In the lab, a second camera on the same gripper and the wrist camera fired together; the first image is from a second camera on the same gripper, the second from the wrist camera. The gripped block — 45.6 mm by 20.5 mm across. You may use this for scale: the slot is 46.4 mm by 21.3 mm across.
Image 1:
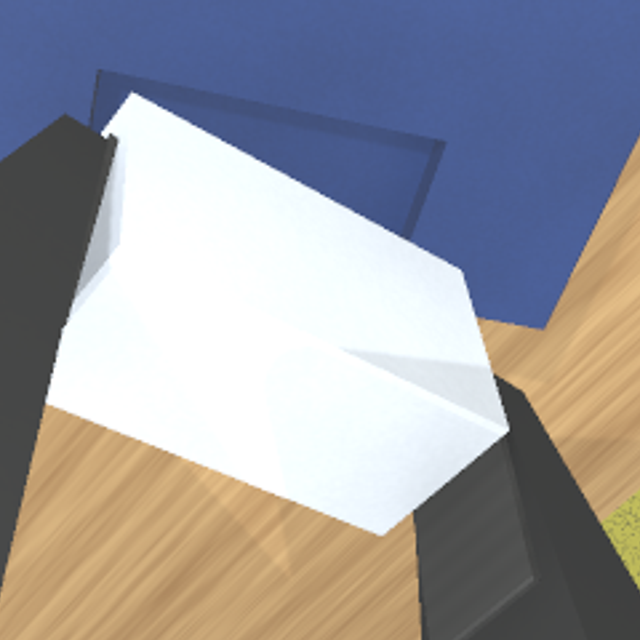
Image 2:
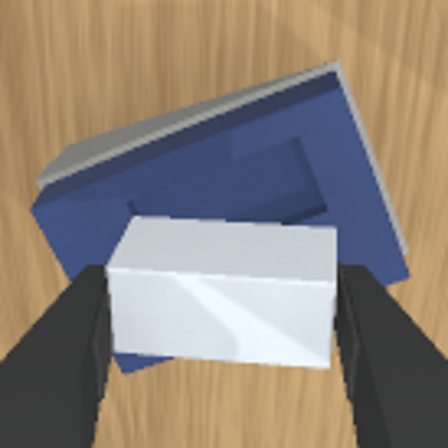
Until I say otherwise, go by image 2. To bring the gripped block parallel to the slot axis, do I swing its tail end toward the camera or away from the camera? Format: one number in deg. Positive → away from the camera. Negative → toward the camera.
-1
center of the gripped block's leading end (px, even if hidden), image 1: [255, 243]
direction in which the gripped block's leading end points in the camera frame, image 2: [0.12, -0.45, 0.88]

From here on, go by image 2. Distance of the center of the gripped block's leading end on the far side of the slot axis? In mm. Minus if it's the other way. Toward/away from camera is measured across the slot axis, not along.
4.1
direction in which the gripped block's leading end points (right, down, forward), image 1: [-0.07, -0.58, 0.81]
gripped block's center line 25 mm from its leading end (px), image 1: [267, 412]
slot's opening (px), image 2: [226, 206]
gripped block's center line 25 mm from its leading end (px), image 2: [219, 320]
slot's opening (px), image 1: [258, 171]
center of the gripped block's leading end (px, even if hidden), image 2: [234, 261]

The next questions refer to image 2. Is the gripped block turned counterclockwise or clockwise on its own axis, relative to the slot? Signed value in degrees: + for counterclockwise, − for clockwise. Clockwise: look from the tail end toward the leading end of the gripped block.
-23

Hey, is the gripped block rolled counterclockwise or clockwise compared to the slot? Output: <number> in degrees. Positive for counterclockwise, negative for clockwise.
-23

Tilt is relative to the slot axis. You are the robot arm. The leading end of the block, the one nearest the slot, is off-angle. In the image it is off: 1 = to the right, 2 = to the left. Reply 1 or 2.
1

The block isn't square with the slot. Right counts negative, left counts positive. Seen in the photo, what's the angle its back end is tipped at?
5°
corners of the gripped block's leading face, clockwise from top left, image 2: [136, 217], [334, 229], [329, 304], [141, 291]
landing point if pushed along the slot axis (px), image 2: [236, 222]

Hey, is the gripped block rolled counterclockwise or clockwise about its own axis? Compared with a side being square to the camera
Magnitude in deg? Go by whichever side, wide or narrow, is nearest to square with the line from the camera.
counterclockwise, 12°
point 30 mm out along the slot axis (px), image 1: [247, 325]
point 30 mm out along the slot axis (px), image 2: [222, 262]
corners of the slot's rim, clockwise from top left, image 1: [97, 68], [447, 141], [401, 263], [76, 200]
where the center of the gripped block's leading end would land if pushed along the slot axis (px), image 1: [262, 141]

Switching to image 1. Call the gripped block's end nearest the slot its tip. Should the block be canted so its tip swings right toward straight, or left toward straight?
Right

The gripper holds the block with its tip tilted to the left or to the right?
The tip is tilted to the left.
